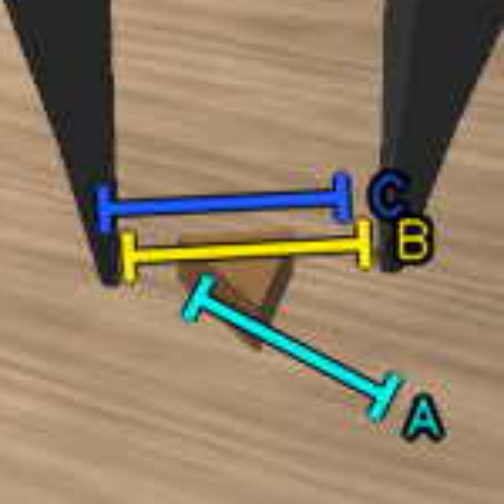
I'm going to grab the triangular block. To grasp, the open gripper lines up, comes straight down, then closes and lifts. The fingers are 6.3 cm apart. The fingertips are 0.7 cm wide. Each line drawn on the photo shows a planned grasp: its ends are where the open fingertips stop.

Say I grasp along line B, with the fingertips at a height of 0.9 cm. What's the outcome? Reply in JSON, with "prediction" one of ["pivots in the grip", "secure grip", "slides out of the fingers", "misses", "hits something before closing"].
{"prediction": "secure grip"}
